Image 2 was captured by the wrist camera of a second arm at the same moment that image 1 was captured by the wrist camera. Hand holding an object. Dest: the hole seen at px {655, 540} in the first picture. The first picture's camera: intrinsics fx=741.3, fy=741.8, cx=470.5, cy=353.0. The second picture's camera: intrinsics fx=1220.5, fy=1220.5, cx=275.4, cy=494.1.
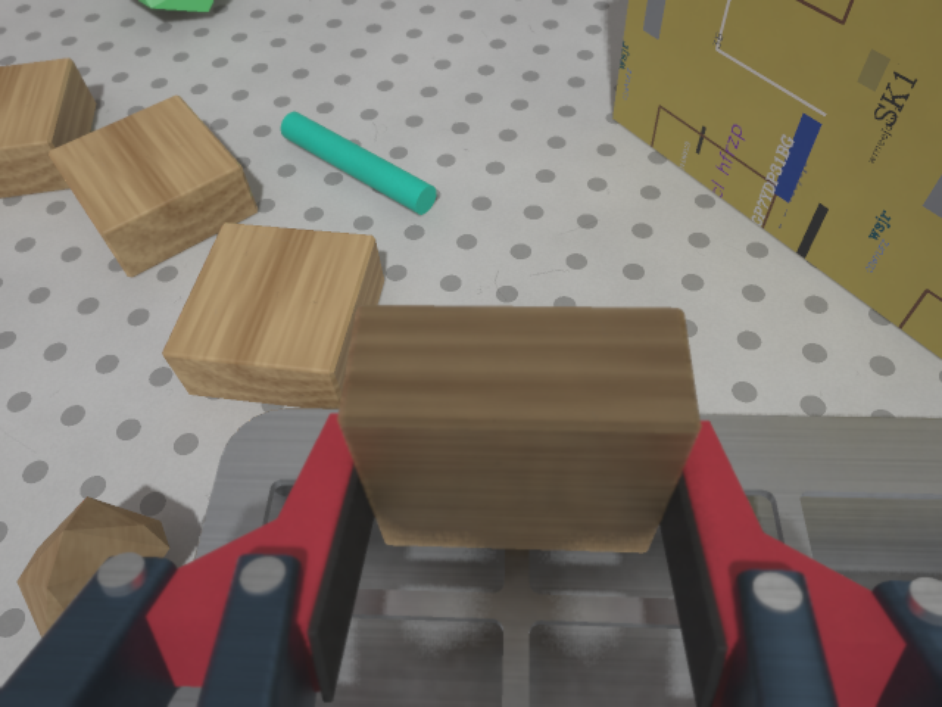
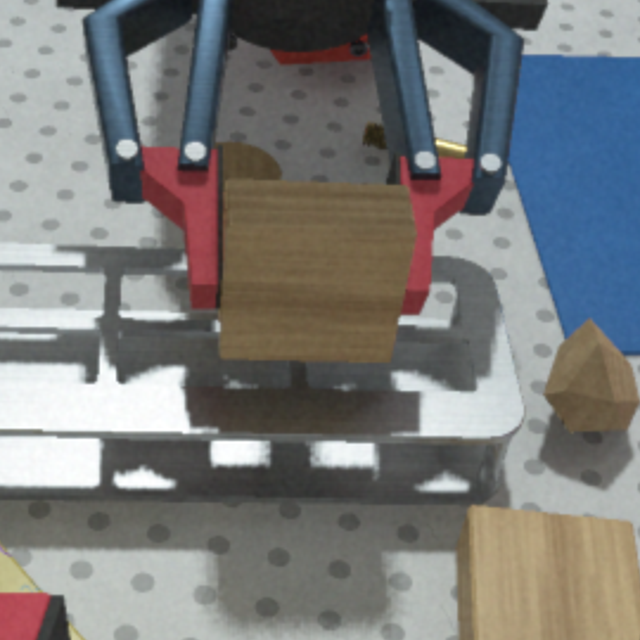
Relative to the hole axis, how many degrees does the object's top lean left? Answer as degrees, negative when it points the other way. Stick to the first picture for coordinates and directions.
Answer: 0

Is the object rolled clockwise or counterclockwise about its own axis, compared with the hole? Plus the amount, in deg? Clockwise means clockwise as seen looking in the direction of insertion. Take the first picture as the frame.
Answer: 0 degrees
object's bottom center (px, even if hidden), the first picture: (515, 497)
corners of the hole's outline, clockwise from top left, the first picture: (529, 484), (773, 490), (796, 602), (529, 594)
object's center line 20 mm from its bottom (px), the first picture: (516, 436)
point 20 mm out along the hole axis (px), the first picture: (678, 488)
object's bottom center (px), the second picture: (303, 337)
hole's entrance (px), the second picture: (203, 358)
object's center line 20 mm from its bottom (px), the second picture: (311, 271)
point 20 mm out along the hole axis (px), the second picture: (206, 294)
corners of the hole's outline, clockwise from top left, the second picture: (118, 329), (287, 333), (291, 388), (115, 384)
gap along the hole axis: 9.9 mm
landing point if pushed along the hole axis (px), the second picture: (299, 367)
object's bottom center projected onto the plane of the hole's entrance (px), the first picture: (515, 522)

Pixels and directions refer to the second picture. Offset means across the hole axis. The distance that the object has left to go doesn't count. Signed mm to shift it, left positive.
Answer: 22.9 mm

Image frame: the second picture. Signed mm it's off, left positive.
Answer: -22.9 mm
